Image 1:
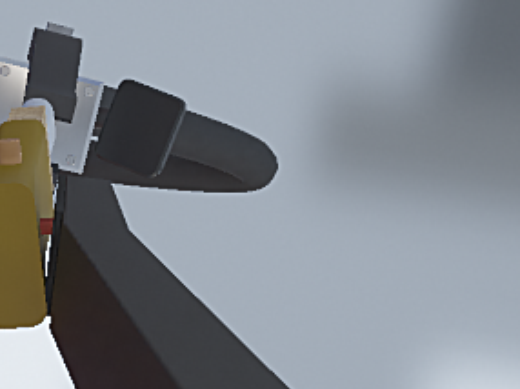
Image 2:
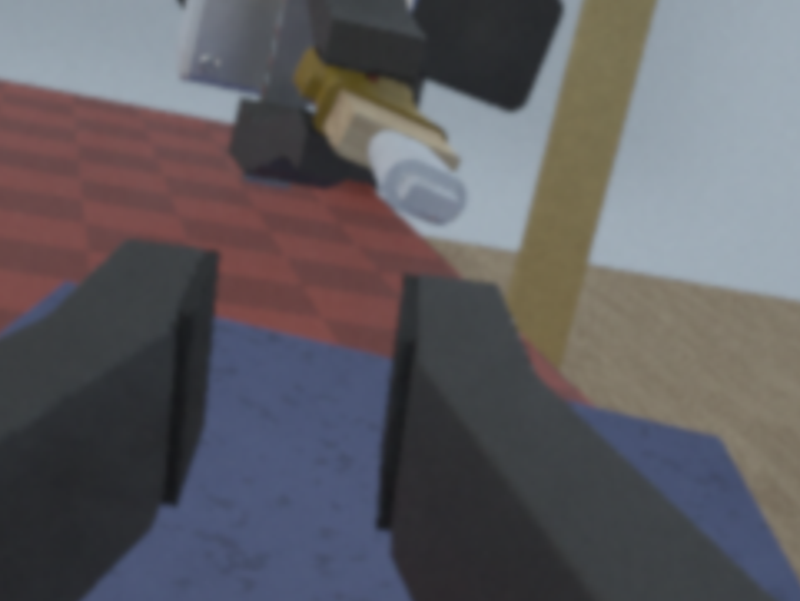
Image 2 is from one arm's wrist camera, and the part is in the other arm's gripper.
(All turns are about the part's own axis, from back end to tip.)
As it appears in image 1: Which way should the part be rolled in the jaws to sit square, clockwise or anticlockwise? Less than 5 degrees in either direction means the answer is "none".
Clockwise
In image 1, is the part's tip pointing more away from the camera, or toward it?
Away
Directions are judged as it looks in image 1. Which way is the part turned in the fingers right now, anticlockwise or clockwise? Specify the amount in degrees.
Anticlockwise, 12 degrees
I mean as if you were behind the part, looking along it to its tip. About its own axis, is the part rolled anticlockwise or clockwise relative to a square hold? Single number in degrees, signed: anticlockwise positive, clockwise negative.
12
